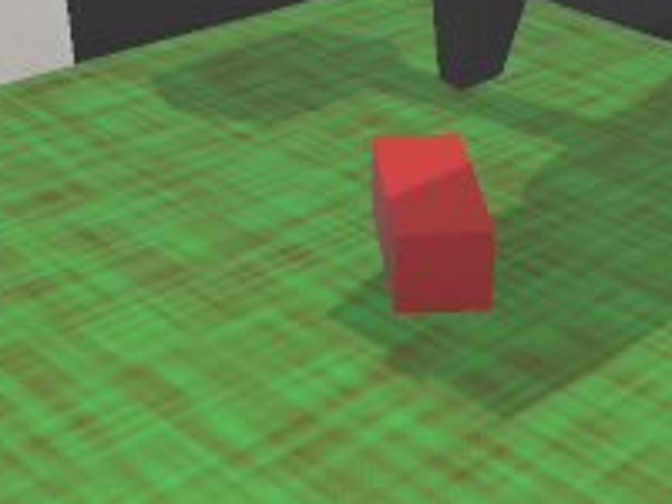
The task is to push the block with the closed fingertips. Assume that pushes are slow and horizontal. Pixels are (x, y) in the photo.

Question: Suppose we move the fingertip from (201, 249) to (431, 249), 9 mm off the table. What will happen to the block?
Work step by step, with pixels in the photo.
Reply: In the photo, it goes mostly right.
The center of mass is at (428, 218). Projected to the push's height, it's at (428, 226).
The push's line passes below the center of mass.
Pushing right, below the center of mass, turns it counterclockwise.
Answer: It slides, and turns counterclockwise by about 35° (seen from above).
